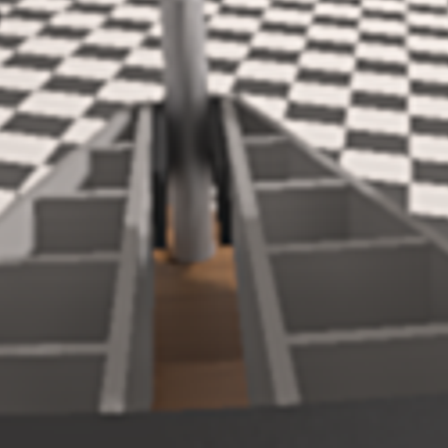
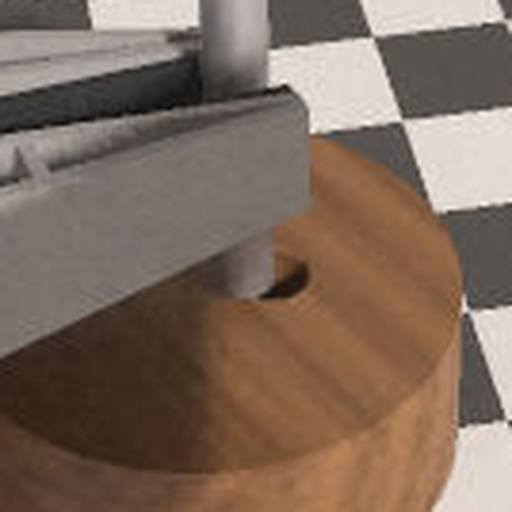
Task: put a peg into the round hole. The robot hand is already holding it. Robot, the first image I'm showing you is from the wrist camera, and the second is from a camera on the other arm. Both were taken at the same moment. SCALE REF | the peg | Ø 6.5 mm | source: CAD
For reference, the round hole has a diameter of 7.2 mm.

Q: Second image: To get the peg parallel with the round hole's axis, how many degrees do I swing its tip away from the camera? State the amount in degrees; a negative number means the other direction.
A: 6.5
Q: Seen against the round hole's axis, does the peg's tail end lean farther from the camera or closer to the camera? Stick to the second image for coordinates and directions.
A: Farther
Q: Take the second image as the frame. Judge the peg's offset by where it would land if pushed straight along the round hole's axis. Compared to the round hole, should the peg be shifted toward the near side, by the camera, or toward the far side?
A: Toward the far side, 3.4 mm.
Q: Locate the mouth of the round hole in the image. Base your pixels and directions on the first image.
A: x=179, y=254
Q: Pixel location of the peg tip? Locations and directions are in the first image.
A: x=193, y=257
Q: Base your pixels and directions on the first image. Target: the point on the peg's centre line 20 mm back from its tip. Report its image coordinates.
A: x=188, y=135
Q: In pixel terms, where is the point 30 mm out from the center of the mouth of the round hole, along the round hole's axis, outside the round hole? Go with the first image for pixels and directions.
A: x=191, y=74
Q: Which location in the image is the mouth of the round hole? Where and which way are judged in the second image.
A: x=272, y=273
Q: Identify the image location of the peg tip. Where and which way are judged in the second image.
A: x=242, y=285
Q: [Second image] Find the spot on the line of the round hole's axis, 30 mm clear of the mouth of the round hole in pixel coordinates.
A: x=266, y=36
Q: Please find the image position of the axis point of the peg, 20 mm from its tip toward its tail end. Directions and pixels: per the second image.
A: x=236, y=115
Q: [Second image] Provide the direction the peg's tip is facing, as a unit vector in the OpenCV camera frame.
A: [0.02, 0.88, 0.48]
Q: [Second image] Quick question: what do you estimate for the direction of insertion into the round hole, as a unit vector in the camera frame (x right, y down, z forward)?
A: [0.01, 0.81, 0.58]
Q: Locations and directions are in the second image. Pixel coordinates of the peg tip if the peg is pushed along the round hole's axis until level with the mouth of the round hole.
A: x=242, y=296
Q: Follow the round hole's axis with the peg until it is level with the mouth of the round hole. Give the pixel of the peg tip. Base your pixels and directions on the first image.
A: x=192, y=266
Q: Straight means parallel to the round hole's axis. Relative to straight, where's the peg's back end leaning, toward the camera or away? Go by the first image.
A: It's leaning away from the camera.
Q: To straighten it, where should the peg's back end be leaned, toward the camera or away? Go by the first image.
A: It should be leaned toward the camera.
